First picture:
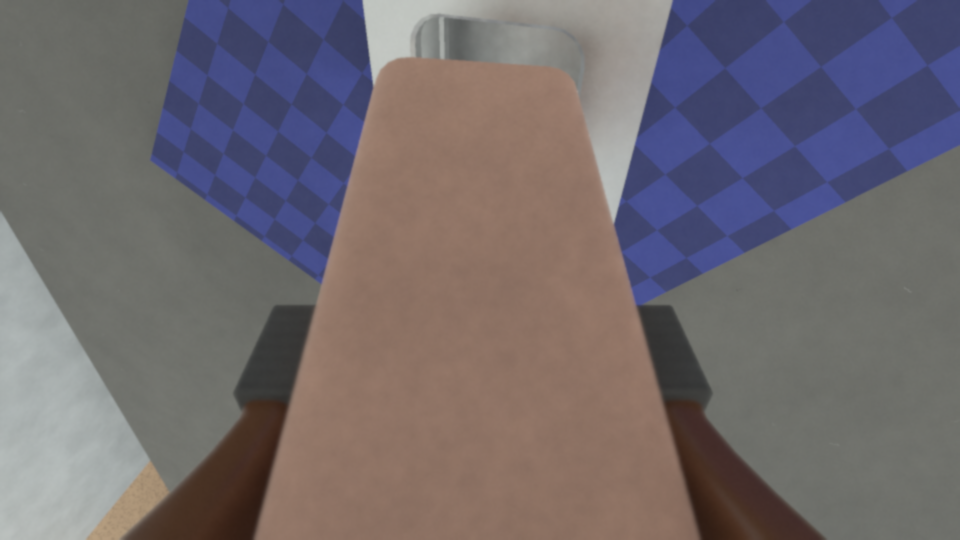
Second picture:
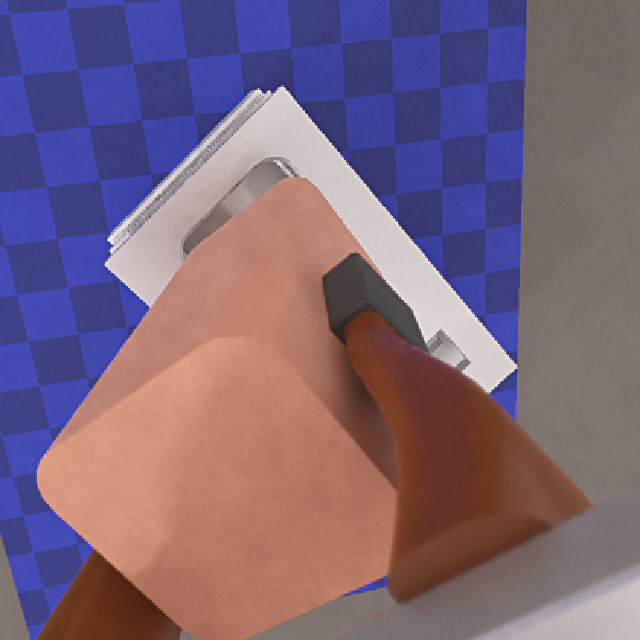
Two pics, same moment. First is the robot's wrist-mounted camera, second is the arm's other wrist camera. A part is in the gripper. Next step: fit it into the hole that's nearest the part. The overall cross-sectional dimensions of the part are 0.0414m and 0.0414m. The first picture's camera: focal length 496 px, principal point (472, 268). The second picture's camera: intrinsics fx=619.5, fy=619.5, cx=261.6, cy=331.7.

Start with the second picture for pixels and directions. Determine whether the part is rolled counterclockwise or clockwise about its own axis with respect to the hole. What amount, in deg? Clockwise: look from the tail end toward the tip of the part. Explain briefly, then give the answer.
Across its tip, its midline runs from (235, 215) to (332, 335)
Matched to the hole, that would run from (231, 218) to (336, 332)
So it's rolled about 4° clockwise
=> clockwise, 4 degrees
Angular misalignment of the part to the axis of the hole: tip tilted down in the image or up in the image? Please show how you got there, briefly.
Tip at (285, 277)
50 mm back along its center line: (261, 369)
If it were straight, that would be at (337, 335)
The difference has a component of 34.2 px down in the image
At about 4.99 px/mm, that's 34.2 / 4.99 = 6.9 mm
Its tail end leans asin(6.9 / 50) = 8° that way, so its tip points up in the image
=> up
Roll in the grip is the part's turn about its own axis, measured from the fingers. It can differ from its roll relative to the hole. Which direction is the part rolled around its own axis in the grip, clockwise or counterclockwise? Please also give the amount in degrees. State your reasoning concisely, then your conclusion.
Across its tip, its midline runs from (235, 215) to (332, 335)
Square in the fingers, that would run from (231, 218) to (336, 332)
So it's rolled about 4° clockwise
=> clockwise, 4 degrees
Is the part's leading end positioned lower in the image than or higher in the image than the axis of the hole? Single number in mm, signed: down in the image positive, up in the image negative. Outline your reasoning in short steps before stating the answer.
Tip at (285, 277), hole at (272, 252)
Gap along the axis ≈ 23.5 mm
Pushed straight in, it lands at (269, 260)
Its miss has a component of 7.4 px down in the image
Scale that way ≈ 3.32 px/mm
Offset = 7.4 / 3.32 = 2.2 mm
=> +2.2
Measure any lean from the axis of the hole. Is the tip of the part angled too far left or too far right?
Too far right
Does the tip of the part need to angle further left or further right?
Further left
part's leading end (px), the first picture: (472, 151)
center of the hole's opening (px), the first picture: (491, 110)
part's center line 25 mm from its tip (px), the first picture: (472, 228)
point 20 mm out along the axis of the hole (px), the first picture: (468, 146)
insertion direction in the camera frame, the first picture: [0.30, -0.65, 0.70]
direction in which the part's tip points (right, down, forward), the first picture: [0.00, -0.75, 0.66]
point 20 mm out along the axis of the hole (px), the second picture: (285, 266)
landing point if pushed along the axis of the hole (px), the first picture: (499, 107)
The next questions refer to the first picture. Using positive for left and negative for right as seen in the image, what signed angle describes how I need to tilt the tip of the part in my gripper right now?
-17°
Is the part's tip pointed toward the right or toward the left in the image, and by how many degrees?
Toward the left, 17°
